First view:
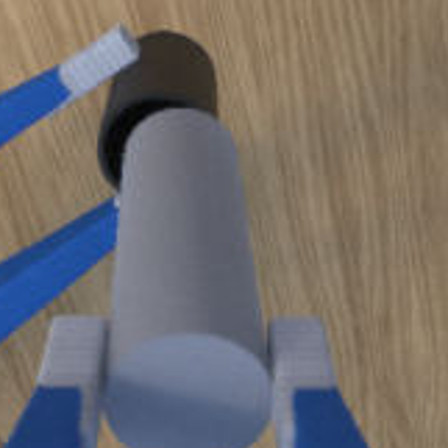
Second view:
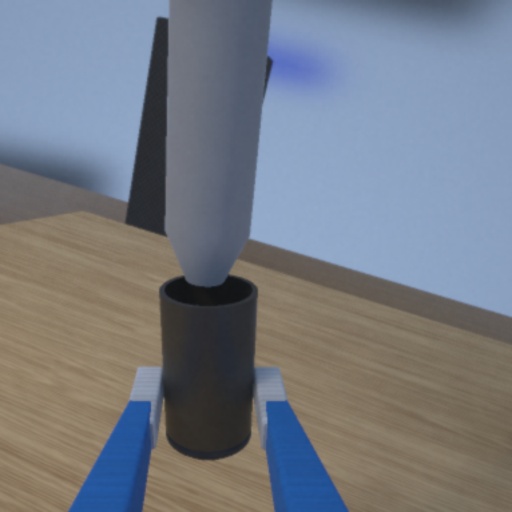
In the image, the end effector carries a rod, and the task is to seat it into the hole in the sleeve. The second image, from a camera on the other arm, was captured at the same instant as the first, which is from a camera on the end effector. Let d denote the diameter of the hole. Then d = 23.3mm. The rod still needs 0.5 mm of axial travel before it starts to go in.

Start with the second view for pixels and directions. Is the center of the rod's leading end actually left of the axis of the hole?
Yes
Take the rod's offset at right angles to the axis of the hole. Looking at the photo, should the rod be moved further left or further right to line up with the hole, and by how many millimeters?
Further right, 0.9 mm
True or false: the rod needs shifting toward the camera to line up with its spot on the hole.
True
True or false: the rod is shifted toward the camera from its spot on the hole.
False
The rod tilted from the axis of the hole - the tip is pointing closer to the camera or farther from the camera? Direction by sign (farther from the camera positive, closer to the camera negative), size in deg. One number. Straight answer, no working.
+1
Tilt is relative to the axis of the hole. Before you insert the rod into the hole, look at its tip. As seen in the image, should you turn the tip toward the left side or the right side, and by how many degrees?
The right side, 3 degrees
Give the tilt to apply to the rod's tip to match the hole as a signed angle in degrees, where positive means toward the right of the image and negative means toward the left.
+3°
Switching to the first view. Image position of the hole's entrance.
[159, 151]
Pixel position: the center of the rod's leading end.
[180, 133]
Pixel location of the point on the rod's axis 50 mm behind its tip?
[184, 258]
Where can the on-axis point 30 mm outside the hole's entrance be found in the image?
[154, 213]
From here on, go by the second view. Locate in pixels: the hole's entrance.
[208, 288]
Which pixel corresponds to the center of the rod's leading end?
[205, 279]
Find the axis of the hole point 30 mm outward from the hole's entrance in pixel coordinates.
[208, 170]
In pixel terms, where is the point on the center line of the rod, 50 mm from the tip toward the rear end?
[216, 75]
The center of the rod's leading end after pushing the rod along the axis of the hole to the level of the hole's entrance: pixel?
[205, 280]
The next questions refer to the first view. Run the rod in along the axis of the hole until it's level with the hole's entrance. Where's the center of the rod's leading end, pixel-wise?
[180, 132]
